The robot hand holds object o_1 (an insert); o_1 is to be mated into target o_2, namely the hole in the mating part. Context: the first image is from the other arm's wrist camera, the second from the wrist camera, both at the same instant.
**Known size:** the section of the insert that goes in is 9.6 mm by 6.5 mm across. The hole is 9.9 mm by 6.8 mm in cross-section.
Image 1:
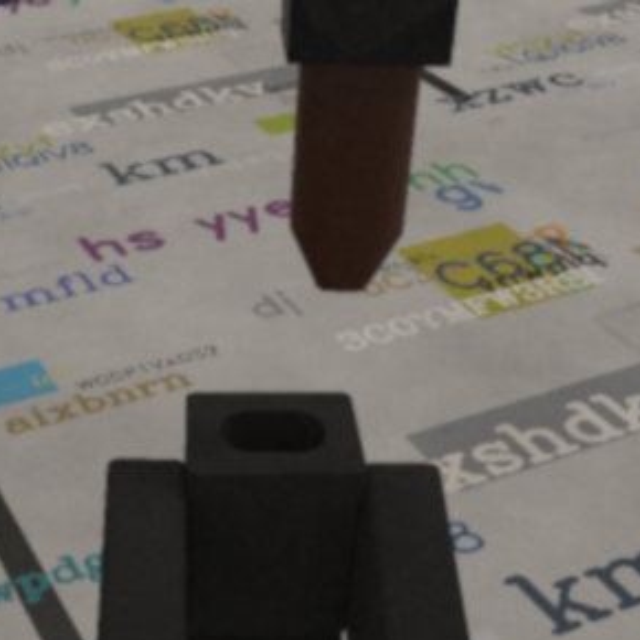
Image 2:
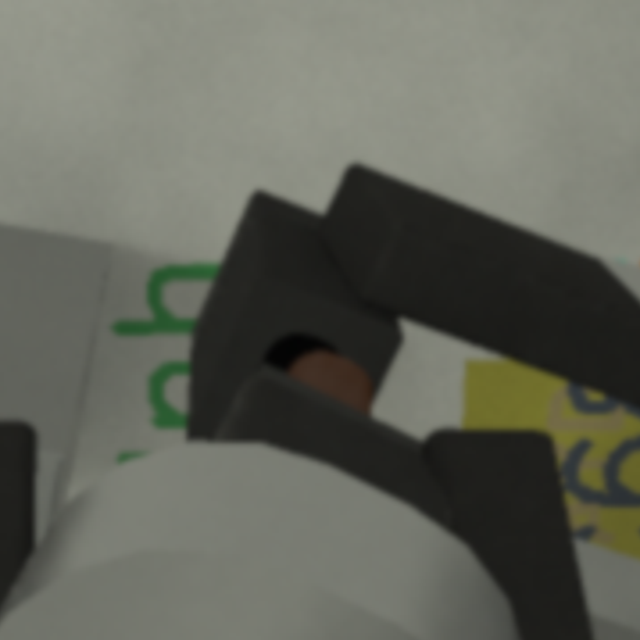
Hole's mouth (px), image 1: [273, 431]
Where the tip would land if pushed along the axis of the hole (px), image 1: [325, 428]

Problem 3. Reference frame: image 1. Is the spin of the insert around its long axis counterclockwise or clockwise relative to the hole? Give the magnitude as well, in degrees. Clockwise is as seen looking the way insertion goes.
Clockwise, 2.8°

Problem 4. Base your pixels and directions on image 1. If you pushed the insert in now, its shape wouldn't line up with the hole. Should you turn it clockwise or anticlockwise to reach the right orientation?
Turn it anticlockwise.

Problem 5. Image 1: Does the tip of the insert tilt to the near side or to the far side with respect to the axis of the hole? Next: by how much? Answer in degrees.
Near side, 6.9°

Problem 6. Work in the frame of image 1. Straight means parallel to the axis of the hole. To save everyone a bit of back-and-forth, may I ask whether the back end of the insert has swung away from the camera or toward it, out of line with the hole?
Away
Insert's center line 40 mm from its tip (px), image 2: [272, 598]

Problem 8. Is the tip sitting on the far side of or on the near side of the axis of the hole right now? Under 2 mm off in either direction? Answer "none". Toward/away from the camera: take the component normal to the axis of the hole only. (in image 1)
none
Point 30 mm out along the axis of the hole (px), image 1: [296, 119]
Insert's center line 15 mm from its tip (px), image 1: [356, 108]
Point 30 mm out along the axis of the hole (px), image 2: [306, 533]
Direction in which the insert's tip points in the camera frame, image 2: [0.20, -0.33, 0.92]
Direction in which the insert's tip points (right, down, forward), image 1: [-0.02, 0.84, 0.55]
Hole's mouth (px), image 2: [293, 390]

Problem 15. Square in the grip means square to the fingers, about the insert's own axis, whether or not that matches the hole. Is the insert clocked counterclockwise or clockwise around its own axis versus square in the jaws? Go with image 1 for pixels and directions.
Clockwise

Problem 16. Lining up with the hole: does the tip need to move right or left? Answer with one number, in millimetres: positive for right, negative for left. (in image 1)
-4.9

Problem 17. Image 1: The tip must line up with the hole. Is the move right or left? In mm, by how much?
Left, 4.9 mm
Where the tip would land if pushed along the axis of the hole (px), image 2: [312, 334]
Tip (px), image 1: [341, 285]
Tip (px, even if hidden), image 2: [320, 396]
